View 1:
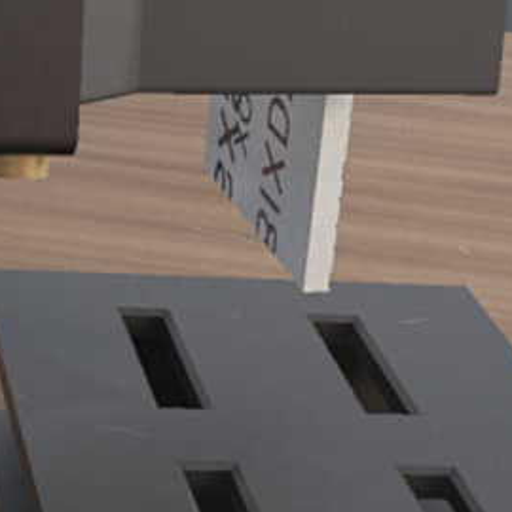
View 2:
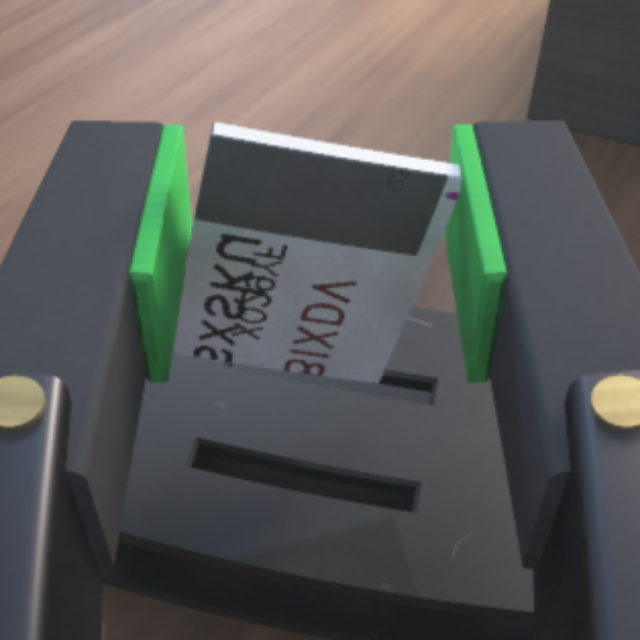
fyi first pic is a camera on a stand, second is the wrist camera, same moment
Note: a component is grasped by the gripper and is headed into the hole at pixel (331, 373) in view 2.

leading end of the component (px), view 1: [263, 228]
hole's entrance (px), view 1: [360, 361]
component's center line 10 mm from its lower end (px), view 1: [276, 112]
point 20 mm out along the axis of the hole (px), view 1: [383, 117]
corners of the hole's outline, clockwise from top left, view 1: [311, 315], [352, 316], [414, 412], [369, 411]
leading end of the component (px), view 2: [274, 363]
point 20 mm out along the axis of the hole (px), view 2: [342, 259]
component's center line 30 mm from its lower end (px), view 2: [335, 167]
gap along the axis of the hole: 9.3 mm
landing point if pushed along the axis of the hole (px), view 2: [272, 412]
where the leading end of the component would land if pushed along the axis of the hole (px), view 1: [254, 338]

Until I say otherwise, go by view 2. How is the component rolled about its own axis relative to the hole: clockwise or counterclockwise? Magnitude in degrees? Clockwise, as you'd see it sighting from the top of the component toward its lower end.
counterclockwise, 12 degrees

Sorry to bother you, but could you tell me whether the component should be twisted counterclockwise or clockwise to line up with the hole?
Clockwise

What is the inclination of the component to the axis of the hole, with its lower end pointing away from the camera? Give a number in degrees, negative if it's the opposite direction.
+2

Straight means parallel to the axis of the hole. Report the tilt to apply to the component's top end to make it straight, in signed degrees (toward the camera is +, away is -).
-2°

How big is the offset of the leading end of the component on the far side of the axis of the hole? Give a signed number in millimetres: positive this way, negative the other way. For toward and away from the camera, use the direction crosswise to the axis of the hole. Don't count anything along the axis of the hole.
-6.8

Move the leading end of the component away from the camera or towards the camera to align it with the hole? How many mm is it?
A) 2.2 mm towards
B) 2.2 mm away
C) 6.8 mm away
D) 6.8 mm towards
C

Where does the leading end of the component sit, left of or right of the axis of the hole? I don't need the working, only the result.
left

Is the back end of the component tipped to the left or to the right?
right

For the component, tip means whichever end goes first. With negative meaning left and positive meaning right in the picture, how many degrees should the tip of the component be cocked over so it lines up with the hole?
9°
